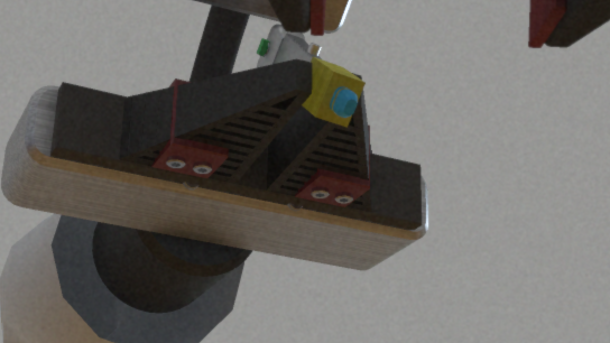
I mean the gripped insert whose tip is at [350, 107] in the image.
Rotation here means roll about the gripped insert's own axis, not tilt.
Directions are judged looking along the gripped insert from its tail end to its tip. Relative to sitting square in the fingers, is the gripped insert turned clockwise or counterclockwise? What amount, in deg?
counterclockwise, 4°
